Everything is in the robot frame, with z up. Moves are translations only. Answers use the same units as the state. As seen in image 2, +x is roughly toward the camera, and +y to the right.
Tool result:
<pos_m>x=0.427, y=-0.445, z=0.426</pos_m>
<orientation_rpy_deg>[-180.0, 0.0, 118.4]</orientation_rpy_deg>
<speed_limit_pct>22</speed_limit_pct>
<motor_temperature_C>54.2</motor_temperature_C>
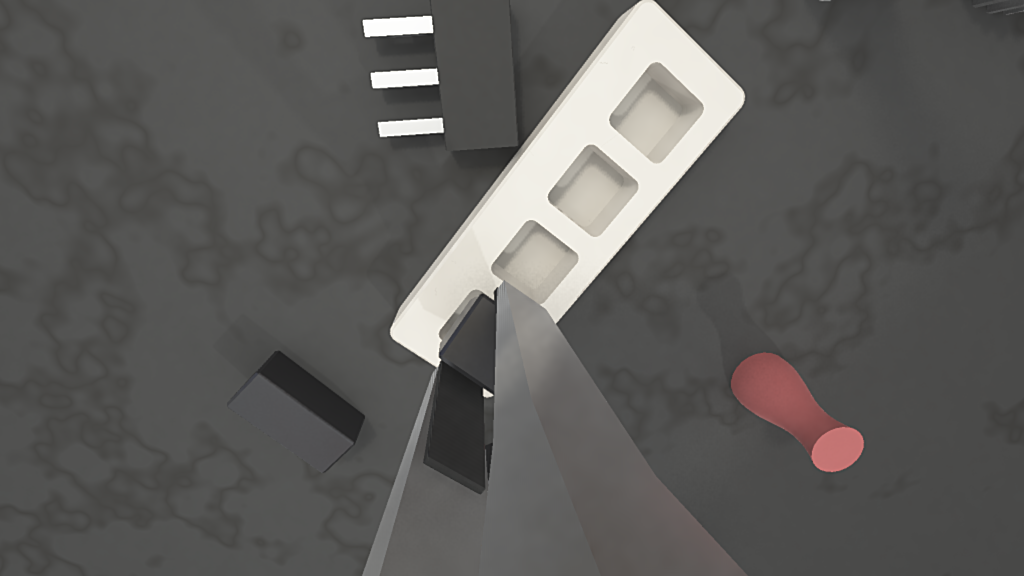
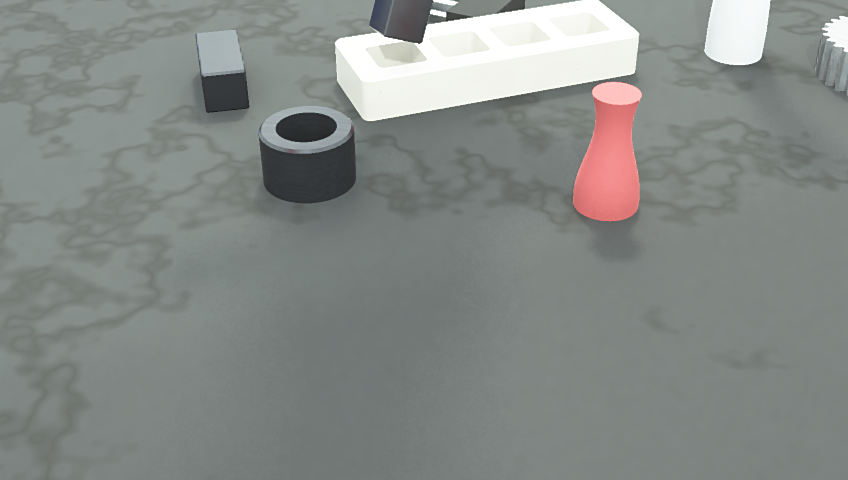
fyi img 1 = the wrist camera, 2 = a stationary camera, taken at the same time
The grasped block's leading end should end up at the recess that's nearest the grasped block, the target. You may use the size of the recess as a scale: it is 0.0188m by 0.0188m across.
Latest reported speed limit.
22%
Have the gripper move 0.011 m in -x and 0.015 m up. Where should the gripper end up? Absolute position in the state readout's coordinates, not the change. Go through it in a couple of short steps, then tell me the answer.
Now at x=0.427, y=-0.445, z=0.426
Move by x=-0.011, y=0.000, z=0.015
x: 0.427 - 0.011 = 0.416
y: -0.445 + 0.000 = -0.445
z: 0.426 + 0.015 = 0.441
=> x=0.416, y=-0.445, z=0.441
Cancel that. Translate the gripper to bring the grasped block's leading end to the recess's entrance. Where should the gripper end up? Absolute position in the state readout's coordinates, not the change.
x=0.428, y=-0.445, z=0.419
